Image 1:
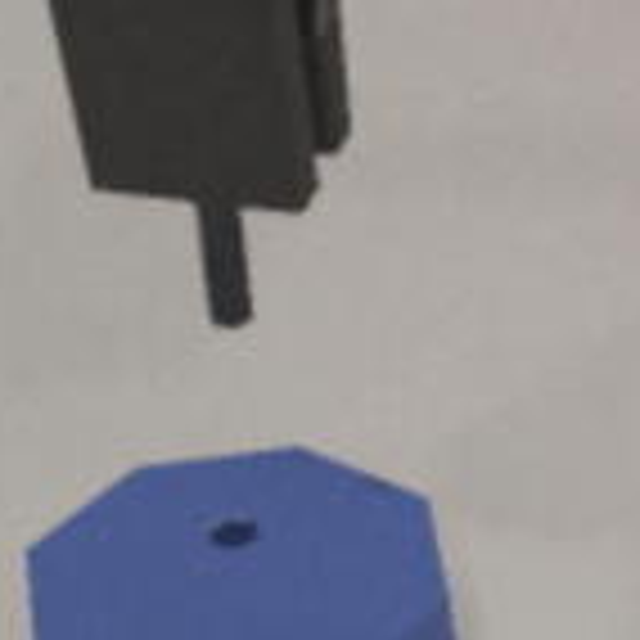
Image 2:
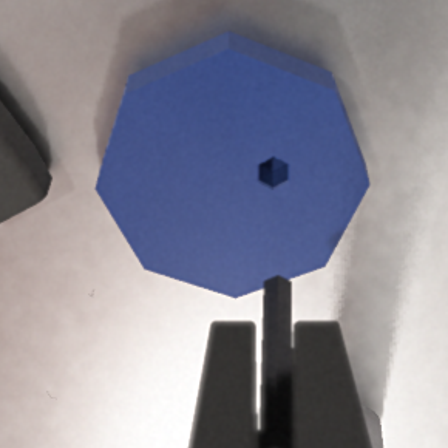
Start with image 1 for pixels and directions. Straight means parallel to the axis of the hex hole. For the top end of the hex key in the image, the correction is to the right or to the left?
left
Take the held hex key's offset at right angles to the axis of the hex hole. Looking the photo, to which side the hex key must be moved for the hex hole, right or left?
Left
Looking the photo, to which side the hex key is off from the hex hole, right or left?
Right
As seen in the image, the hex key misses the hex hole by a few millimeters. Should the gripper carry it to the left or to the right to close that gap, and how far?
To the left, 3.4 mm
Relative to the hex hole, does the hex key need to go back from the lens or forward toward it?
Back from the lens, 1.4 mm.
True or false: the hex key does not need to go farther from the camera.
False
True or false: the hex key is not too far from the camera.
True
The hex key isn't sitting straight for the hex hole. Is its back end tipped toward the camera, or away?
Toward
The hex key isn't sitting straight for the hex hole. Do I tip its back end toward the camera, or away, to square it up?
Away
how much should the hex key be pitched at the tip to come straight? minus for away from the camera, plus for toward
+3°
